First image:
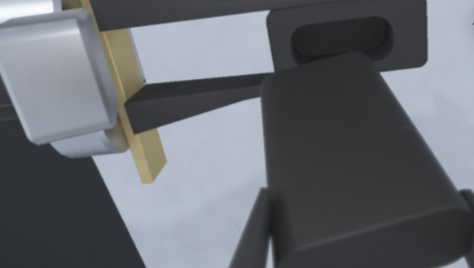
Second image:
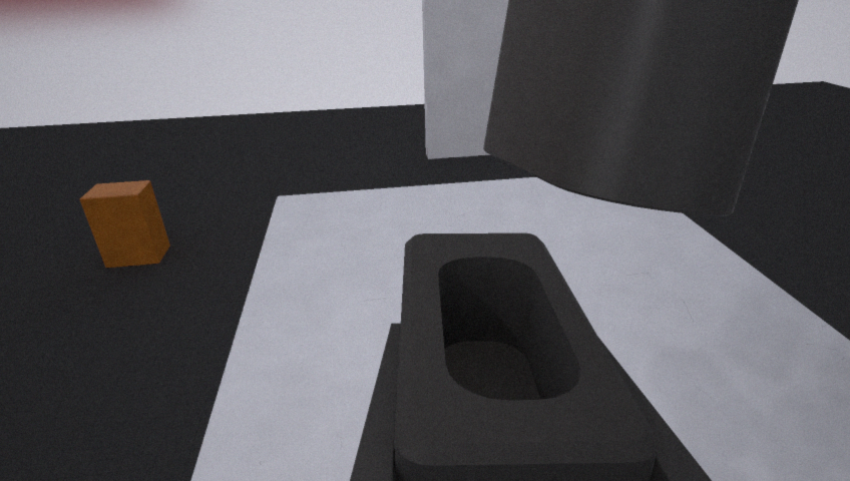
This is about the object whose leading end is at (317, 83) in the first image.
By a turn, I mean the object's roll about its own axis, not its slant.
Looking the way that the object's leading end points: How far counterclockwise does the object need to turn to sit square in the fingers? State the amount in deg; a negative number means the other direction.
-14
